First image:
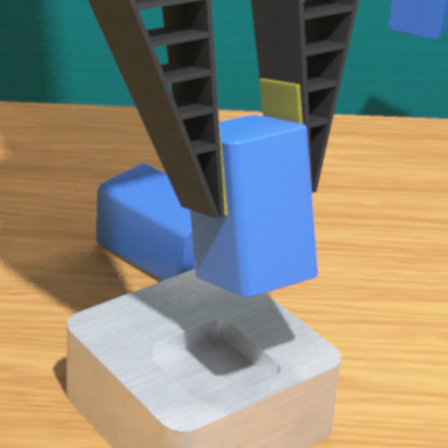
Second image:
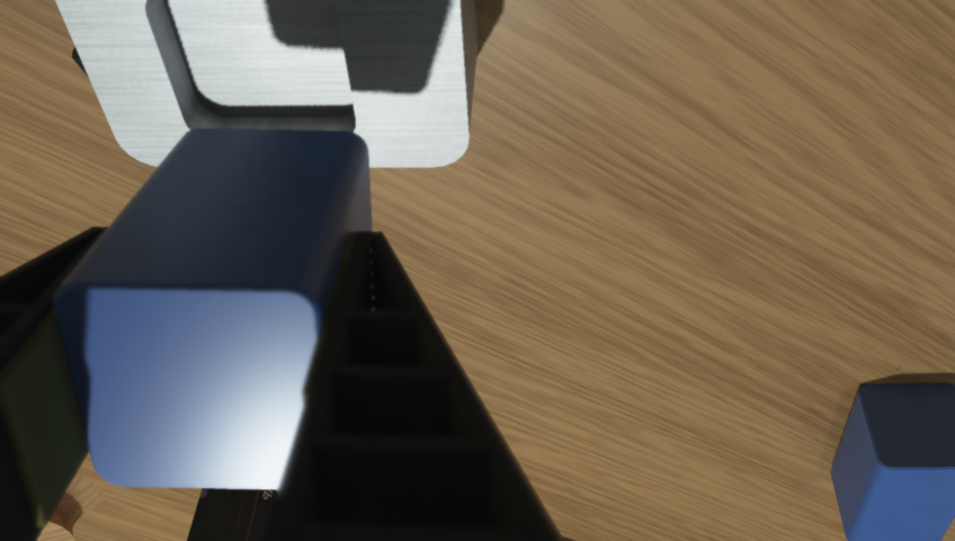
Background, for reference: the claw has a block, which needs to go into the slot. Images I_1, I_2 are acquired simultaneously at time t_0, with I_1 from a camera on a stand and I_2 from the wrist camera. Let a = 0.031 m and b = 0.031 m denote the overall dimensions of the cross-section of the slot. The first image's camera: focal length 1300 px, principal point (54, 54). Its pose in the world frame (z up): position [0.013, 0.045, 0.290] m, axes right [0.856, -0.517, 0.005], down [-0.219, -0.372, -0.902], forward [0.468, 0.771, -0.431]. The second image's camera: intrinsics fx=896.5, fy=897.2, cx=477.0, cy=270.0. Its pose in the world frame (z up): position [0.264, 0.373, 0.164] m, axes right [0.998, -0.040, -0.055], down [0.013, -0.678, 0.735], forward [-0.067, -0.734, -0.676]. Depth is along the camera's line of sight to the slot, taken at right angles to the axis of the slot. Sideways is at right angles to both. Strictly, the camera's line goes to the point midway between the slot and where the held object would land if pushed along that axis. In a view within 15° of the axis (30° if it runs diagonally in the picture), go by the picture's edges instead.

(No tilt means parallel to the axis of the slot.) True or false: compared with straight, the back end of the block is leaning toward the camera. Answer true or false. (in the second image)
true

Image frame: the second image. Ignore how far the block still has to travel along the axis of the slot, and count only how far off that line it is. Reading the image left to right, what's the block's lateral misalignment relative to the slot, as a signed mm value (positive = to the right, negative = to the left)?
+11 mm

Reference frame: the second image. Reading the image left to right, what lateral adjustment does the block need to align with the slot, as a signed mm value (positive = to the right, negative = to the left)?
-11 mm

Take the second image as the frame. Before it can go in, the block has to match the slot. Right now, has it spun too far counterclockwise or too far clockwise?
clockwise

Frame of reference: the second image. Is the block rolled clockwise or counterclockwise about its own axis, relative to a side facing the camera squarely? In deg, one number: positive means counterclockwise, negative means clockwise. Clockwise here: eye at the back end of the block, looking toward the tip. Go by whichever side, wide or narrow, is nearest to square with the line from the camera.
+26
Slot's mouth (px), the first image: (213, 359)
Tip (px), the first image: (256, 276)
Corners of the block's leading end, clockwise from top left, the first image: (194, 276), (265, 256), (320, 276), (246, 298)
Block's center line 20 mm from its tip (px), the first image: (250, 210)
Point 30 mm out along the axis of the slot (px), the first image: (219, 276)
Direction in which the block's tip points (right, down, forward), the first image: [0.11, 0.98, 0.14]
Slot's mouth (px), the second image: (255, 70)
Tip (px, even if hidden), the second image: (281, 214)
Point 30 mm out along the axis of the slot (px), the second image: (210, 190)
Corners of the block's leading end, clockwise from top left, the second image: (182, 130), (364, 133), (372, 290), (206, 287)
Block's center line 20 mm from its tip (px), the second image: (251, 281)
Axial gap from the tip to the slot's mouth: 0.030 m
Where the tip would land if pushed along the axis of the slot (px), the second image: (316, 94)
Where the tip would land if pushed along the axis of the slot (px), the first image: (249, 358)
